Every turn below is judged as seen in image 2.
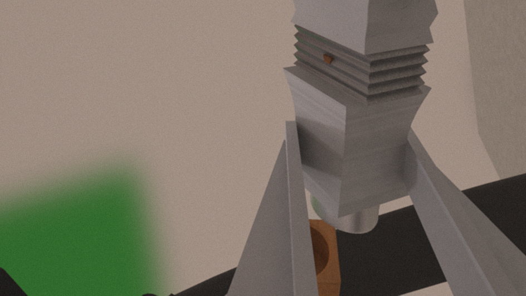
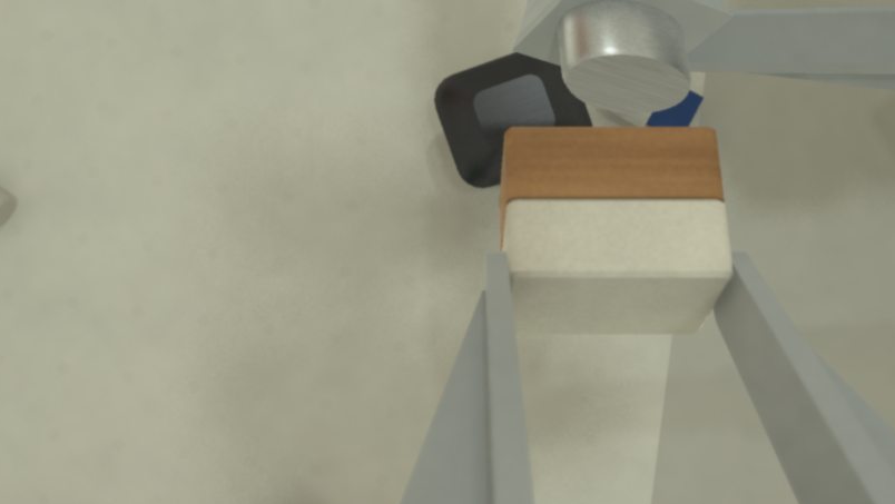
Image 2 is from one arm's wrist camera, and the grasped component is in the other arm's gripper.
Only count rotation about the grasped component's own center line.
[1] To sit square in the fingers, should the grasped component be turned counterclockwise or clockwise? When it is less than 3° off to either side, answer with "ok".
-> counterclockwise
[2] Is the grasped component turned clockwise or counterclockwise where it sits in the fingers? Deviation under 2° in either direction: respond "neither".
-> clockwise
